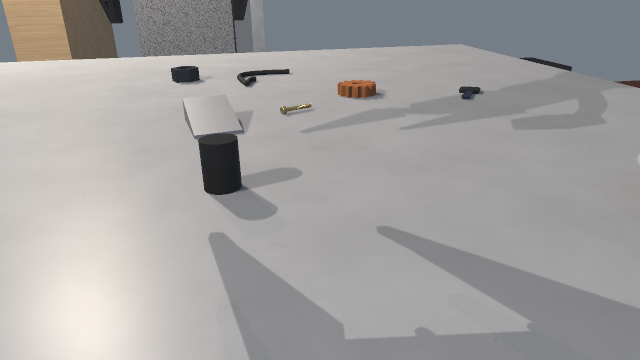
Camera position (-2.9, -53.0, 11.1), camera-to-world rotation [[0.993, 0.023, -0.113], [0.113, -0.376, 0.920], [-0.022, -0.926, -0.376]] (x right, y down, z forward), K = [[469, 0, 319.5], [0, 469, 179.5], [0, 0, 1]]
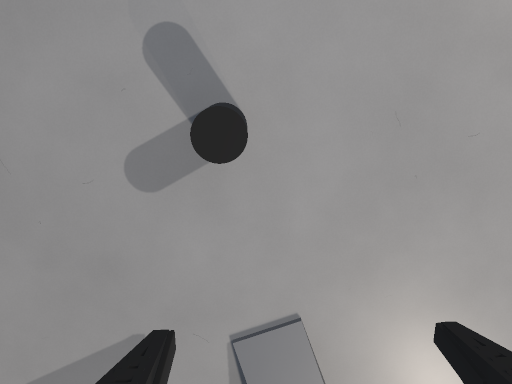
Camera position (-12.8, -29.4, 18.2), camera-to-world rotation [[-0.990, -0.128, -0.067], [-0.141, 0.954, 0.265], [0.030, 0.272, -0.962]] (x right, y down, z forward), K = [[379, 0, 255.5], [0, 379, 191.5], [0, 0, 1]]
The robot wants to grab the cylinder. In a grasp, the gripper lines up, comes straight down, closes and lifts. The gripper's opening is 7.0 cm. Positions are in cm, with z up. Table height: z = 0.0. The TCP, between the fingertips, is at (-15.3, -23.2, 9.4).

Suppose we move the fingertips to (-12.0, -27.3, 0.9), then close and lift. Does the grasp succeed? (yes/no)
yes
